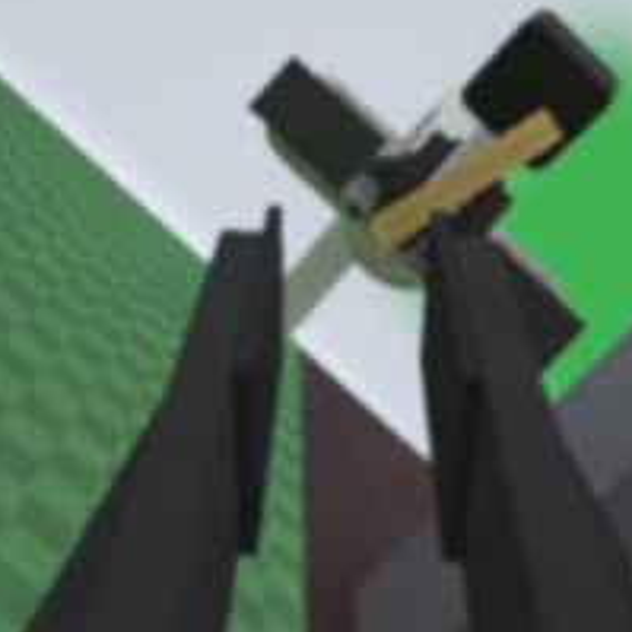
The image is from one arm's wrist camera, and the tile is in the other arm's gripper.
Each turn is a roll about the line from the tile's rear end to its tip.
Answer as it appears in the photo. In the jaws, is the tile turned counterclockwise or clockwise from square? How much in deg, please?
15 deg clockwise
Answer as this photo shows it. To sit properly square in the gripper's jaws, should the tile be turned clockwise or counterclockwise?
Counterclockwise
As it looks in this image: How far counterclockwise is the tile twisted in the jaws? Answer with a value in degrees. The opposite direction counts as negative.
-15
